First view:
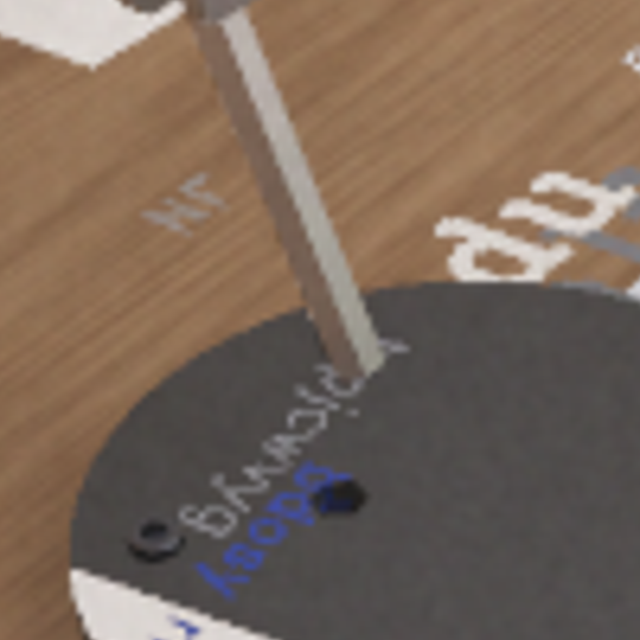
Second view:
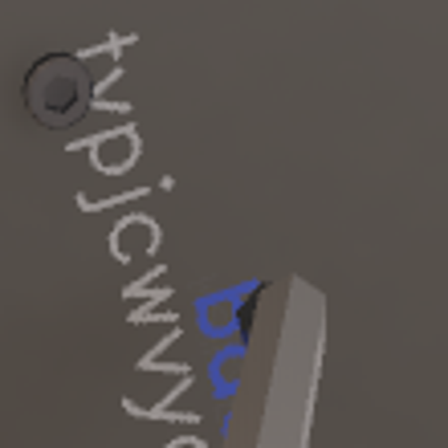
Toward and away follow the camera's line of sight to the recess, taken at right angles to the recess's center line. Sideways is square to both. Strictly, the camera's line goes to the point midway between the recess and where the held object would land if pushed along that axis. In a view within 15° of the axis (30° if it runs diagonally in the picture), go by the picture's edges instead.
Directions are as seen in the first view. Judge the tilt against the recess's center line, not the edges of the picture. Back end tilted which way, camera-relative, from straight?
Away from the camera.

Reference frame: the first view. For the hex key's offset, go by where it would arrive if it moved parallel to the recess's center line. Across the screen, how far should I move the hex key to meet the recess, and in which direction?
3 mm to the left

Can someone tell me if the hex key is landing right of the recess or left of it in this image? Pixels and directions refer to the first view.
It's landing right of it.

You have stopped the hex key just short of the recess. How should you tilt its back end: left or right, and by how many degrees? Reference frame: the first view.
Right, 17°

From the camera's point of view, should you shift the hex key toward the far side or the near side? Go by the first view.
The near side

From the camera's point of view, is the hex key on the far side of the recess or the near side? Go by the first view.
The far side

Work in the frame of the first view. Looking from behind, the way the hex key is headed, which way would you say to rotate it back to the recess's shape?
Counterclockwise.

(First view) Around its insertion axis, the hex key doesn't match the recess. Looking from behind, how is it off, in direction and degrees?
Clockwise by 14°
